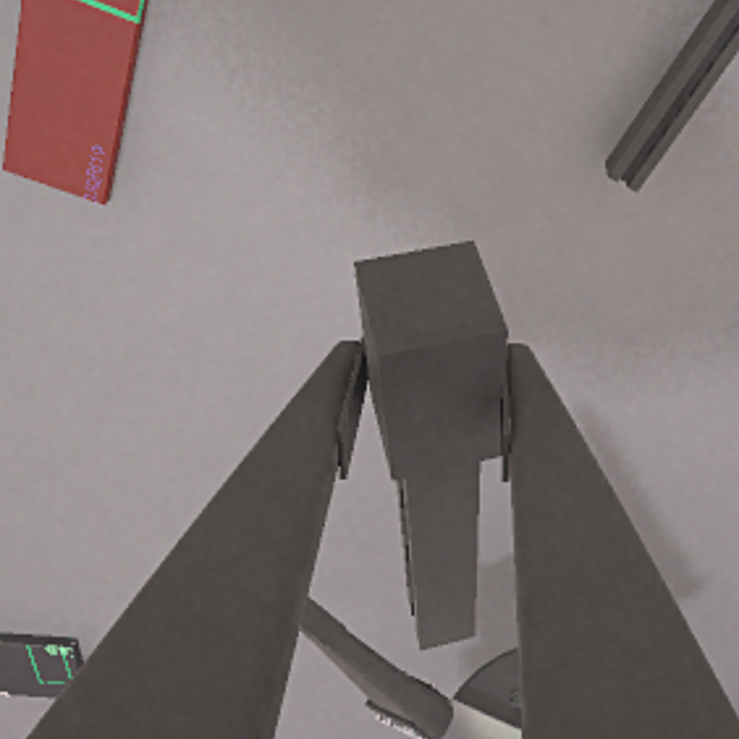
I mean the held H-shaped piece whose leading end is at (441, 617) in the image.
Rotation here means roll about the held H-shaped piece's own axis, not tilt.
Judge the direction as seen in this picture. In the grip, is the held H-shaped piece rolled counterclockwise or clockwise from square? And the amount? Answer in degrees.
Counterclockwise, 15.8°
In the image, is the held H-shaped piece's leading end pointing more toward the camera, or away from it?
Away
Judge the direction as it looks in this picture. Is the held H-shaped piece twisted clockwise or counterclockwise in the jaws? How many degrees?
Counterclockwise, 15.8°
